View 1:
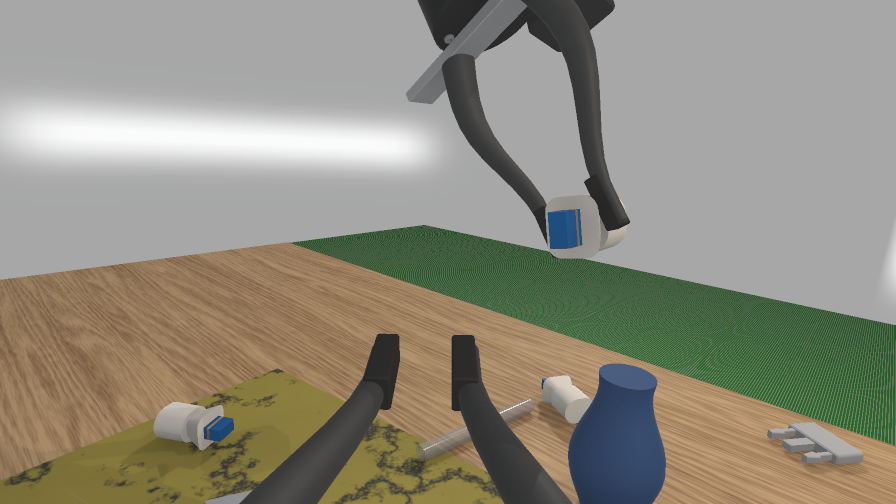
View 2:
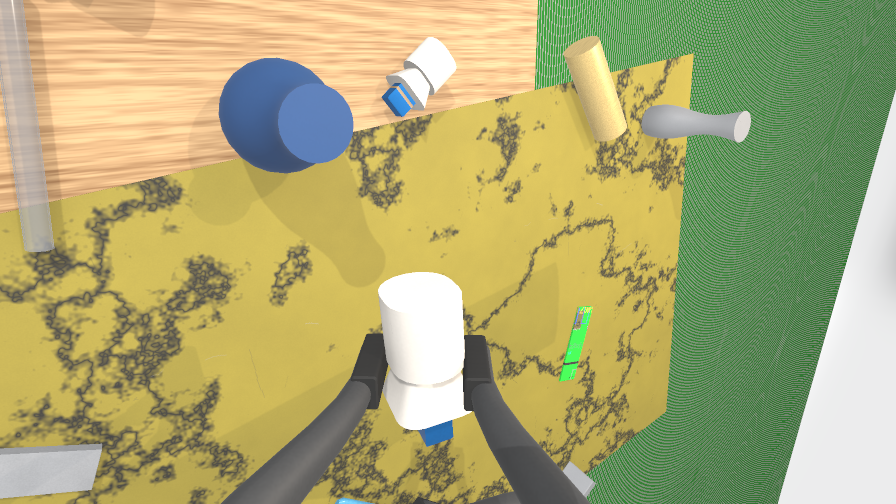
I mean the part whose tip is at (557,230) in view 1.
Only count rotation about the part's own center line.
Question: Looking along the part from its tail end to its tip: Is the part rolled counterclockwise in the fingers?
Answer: Yes
